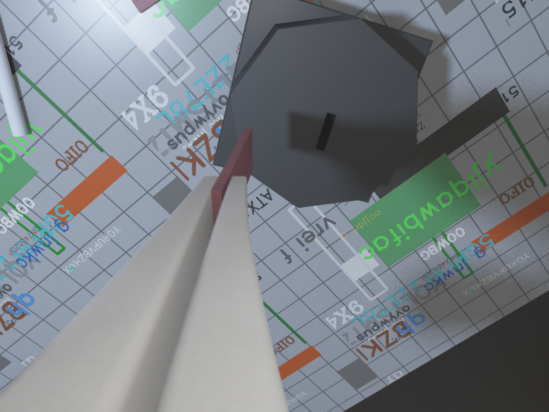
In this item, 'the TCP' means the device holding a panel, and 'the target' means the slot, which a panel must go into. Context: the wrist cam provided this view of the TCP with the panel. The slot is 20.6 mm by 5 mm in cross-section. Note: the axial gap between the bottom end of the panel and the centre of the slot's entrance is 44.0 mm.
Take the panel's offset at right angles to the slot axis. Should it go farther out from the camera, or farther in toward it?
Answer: Farther out from the camera, 15.6 mm.
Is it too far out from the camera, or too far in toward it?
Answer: Too far in toward the camera, 15.6 mm.
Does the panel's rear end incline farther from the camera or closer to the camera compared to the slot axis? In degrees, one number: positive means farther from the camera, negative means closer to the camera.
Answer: -3
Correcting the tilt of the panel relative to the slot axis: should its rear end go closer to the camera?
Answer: No
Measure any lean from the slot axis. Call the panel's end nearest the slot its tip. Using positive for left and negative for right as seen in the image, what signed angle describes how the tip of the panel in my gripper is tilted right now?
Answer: -6°
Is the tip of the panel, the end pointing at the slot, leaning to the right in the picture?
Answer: Yes
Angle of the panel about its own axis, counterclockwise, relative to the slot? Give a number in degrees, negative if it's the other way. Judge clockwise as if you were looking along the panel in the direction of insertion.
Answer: 16
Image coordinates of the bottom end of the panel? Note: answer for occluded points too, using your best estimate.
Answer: (249, 148)
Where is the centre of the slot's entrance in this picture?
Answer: (325, 132)
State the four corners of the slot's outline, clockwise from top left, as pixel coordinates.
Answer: (327, 113), (336, 115), (324, 151), (315, 148)
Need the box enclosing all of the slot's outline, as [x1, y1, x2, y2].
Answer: [315, 113, 336, 151]
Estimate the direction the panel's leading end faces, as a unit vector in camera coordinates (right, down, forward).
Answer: [0.07, -0.42, 0.91]
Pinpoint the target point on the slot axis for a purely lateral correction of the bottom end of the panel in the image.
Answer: (339, 159)
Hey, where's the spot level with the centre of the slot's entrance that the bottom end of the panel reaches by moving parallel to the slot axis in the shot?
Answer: (250, 122)
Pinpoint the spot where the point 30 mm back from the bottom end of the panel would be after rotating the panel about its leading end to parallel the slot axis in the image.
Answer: (248, 172)
